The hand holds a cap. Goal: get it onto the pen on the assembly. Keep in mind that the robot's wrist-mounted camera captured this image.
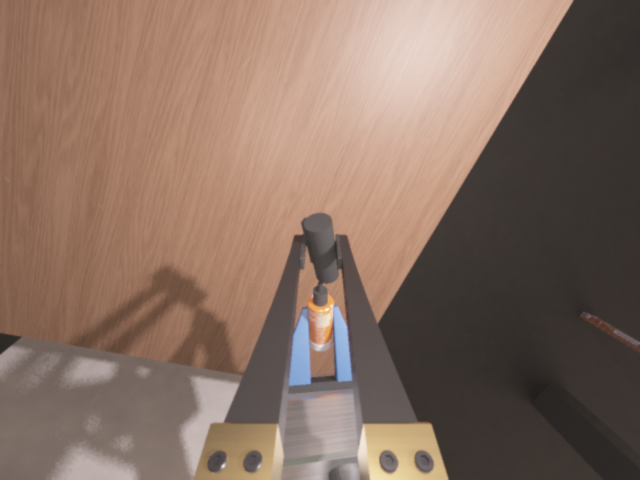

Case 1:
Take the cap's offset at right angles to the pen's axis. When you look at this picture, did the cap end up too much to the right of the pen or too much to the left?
right
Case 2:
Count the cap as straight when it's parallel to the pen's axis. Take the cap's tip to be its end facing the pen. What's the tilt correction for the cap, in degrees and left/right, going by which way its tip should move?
7° left
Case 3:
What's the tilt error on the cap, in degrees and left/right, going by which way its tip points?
7° right
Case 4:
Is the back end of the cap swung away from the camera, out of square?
No
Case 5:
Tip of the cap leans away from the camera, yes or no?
Yes
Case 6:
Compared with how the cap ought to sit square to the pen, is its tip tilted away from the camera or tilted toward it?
Away from the camera
